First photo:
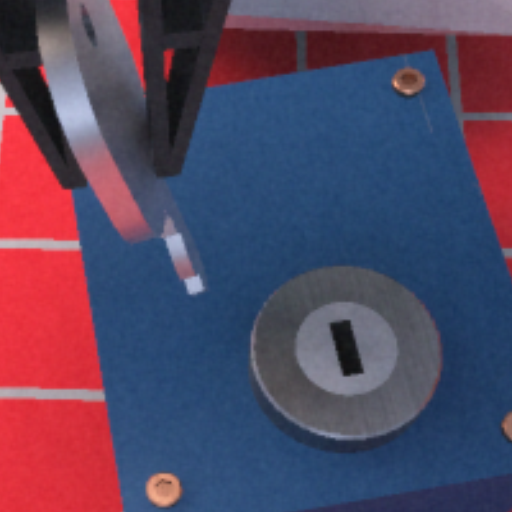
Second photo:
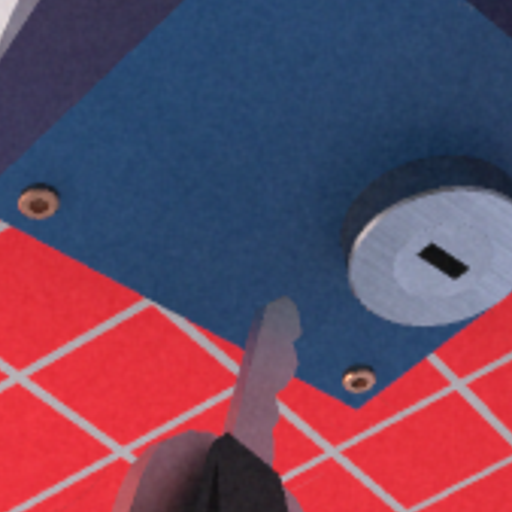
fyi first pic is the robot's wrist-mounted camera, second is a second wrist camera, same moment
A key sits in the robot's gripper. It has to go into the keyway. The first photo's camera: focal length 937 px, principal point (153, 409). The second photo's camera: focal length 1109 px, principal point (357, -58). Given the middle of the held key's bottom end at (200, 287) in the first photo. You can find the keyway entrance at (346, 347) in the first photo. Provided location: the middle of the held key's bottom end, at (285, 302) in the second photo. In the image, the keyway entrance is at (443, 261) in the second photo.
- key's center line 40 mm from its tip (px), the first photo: (82, 48)
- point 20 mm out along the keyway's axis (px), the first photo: (375, 271)
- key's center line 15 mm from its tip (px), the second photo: (257, 413)
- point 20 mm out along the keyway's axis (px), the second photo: (485, 401)
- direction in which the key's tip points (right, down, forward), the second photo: [0.15, -0.55, 0.82]
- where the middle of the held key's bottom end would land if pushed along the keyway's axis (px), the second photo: (284, 298)
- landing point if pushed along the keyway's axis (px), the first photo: (200, 289)
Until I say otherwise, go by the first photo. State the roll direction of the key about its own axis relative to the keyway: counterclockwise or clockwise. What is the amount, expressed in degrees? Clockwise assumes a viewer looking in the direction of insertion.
clockwise, 3 deg
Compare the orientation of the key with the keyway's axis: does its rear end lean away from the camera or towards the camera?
away
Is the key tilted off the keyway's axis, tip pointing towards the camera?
yes
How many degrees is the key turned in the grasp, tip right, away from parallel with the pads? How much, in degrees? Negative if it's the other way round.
15
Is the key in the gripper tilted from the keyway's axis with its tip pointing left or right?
right
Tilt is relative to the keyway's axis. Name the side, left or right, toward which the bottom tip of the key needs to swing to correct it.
left
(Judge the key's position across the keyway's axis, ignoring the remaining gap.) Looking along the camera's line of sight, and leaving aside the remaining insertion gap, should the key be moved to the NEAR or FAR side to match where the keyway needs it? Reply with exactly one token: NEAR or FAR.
NEAR
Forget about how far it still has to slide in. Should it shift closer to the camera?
Yes
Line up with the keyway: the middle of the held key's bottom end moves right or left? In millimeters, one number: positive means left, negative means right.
-20
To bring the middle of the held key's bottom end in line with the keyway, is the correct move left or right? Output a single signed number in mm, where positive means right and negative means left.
20
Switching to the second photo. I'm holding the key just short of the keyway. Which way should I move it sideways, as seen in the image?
Right.
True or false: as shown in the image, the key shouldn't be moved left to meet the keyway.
True
